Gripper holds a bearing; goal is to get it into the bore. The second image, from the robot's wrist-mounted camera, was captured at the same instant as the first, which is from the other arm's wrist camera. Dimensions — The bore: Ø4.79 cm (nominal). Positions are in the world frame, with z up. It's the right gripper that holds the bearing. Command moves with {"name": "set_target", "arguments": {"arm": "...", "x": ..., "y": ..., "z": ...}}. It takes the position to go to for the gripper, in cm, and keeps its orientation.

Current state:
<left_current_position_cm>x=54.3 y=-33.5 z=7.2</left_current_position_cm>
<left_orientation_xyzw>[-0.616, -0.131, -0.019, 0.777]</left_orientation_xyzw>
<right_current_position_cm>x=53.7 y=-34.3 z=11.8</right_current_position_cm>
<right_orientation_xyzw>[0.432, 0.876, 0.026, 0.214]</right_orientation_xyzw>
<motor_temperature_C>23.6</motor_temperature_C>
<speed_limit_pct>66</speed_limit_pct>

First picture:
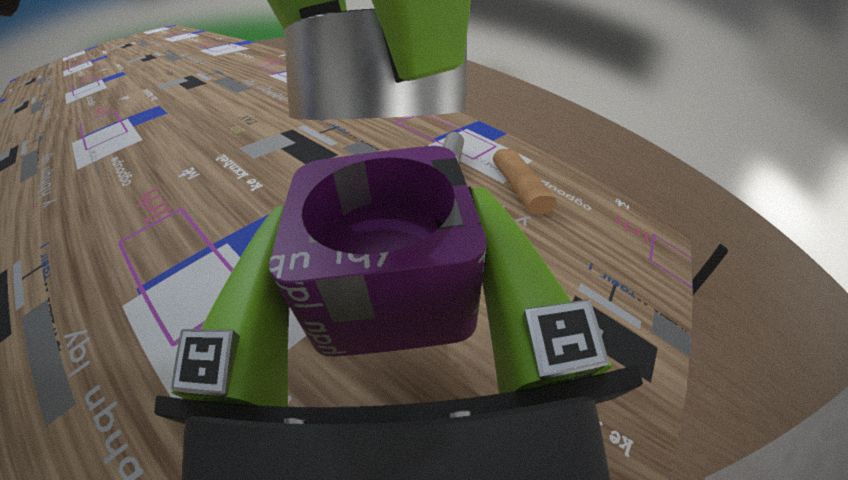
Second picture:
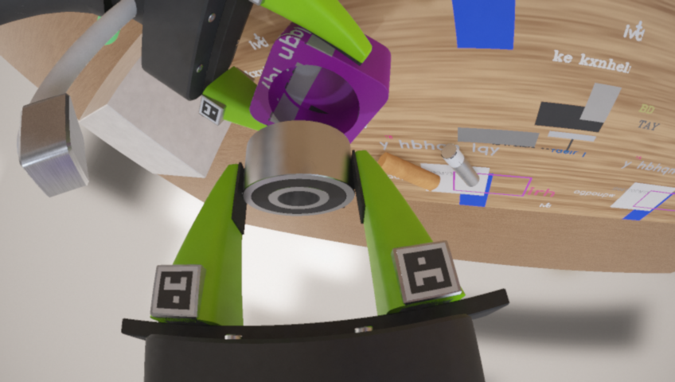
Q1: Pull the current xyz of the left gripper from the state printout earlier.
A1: x=54.3 y=-33.5 z=7.2
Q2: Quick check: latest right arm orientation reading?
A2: [0.432, 0.876, 0.026, 0.214]
